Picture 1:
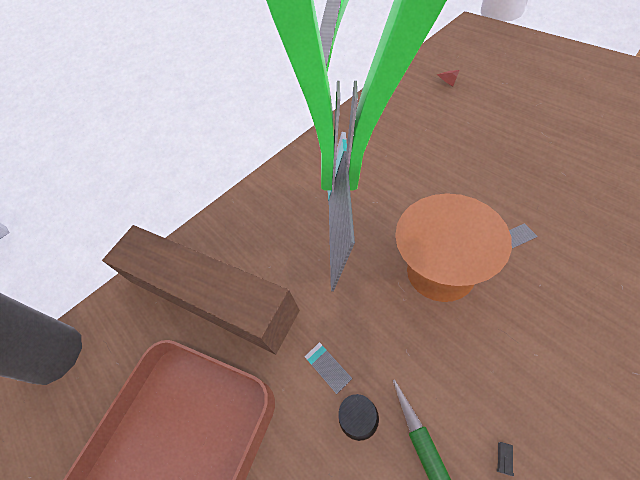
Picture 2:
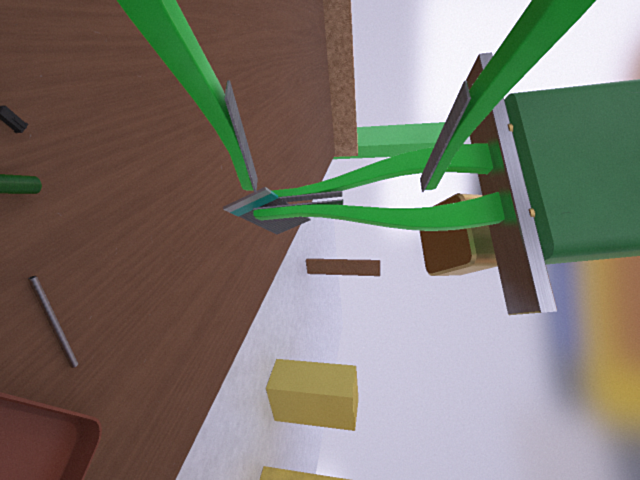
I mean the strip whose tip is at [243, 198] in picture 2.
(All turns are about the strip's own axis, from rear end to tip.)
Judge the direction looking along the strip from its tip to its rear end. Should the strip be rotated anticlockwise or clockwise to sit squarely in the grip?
Clockwise

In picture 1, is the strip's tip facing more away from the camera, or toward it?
Away
